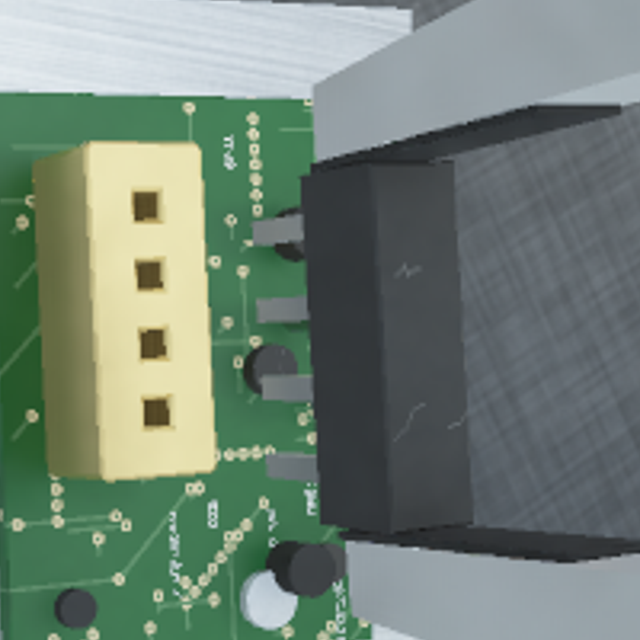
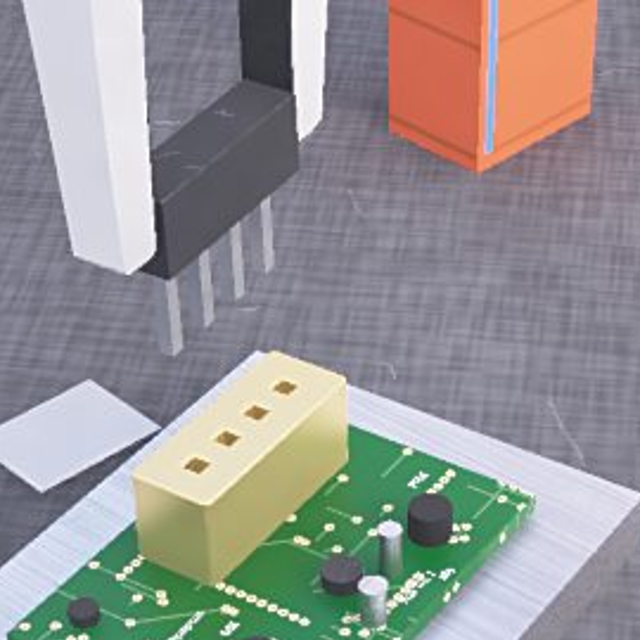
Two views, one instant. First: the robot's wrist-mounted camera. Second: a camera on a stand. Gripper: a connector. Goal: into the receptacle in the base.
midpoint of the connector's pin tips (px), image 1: (269, 349)
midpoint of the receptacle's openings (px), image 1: (153, 309)
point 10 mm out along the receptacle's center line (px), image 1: (192, 304)
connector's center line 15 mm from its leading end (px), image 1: (346, 347)
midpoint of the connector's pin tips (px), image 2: (218, 307)
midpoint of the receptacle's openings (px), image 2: (241, 423)
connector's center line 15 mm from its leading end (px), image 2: (211, 219)
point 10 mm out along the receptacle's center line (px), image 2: (238, 370)
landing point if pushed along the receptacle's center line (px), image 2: (227, 443)
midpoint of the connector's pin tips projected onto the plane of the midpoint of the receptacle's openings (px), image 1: (164, 356)
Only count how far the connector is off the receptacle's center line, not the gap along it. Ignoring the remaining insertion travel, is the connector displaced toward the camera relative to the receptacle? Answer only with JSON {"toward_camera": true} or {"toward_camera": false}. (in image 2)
{"toward_camera": true}
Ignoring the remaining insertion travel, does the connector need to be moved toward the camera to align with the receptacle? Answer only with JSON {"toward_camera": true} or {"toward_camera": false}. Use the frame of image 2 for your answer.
{"toward_camera": false}
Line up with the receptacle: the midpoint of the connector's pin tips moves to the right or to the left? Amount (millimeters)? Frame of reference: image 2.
right, 2.4 mm
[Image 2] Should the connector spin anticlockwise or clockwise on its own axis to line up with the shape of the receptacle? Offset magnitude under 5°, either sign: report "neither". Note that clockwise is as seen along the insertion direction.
neither
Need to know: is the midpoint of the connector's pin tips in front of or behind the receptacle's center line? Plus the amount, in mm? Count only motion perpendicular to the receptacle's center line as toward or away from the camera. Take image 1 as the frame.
behind, 0.9 mm
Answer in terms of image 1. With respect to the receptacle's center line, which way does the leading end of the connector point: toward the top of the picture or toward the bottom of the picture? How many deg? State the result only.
up, 1°
